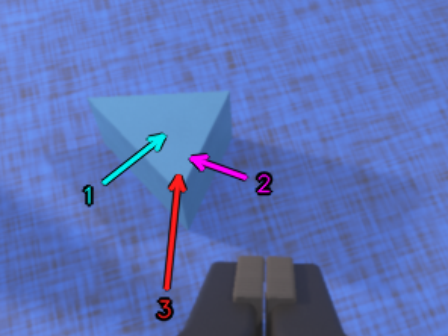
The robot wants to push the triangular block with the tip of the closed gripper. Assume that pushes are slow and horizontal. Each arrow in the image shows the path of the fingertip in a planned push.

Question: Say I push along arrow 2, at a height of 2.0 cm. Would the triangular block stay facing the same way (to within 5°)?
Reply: Yes.
